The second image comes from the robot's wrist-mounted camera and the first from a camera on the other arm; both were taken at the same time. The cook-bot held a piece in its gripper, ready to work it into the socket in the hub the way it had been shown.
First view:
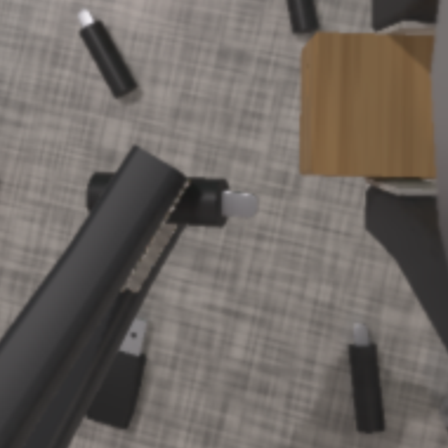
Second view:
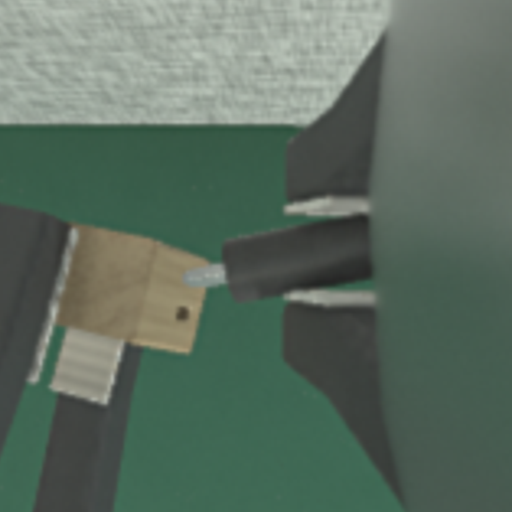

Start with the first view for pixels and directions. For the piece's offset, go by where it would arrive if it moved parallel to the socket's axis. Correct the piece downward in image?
No
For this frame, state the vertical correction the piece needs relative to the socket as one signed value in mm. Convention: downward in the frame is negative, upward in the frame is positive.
+23.2 mm
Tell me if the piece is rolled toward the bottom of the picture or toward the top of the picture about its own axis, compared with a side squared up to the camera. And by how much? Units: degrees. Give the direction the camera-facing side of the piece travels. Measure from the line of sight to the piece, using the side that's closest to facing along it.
Can't tell exactly from this view: probably between 12° up and 32° down. I'd look again from closer, or from another side.
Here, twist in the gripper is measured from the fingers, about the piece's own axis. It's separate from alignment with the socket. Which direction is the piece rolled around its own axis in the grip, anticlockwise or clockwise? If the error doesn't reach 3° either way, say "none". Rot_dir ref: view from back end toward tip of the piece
Clockwise
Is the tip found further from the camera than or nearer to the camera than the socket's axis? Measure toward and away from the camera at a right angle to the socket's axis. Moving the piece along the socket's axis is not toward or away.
Further
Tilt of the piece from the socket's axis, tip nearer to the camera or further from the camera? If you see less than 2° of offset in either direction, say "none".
Nearer
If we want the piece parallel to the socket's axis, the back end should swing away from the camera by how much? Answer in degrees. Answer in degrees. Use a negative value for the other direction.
-23
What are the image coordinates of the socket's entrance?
(307, 80)
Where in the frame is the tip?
(257, 205)
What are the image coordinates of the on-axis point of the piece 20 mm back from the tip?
(157, 199)
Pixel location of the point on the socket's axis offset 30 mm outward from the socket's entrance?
(142, 74)
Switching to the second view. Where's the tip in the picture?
(186, 280)
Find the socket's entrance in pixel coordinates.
(183, 313)
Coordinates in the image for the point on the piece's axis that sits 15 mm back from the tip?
(293, 260)
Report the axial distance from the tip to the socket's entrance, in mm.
8.2
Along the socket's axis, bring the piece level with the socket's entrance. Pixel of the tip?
(133, 268)
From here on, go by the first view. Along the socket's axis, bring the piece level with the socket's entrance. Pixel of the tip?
(301, 206)
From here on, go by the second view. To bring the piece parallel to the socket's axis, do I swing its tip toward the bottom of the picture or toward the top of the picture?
Up
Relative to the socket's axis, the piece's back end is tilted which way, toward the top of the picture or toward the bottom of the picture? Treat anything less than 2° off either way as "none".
Up
